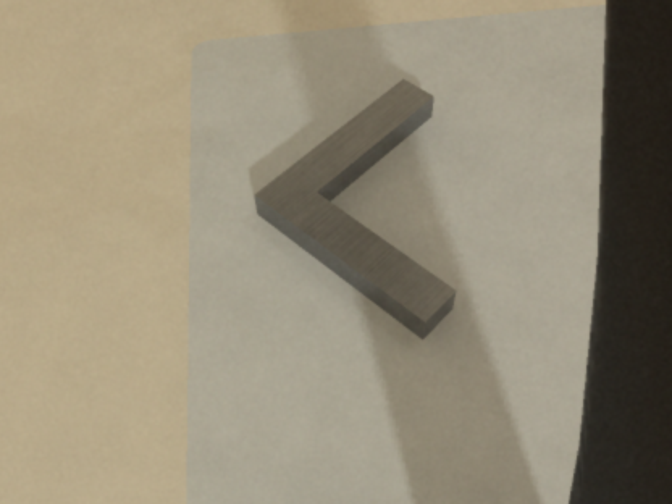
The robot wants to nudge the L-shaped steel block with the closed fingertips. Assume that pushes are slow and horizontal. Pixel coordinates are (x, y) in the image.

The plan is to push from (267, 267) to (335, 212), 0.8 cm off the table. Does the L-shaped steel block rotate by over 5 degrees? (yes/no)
no
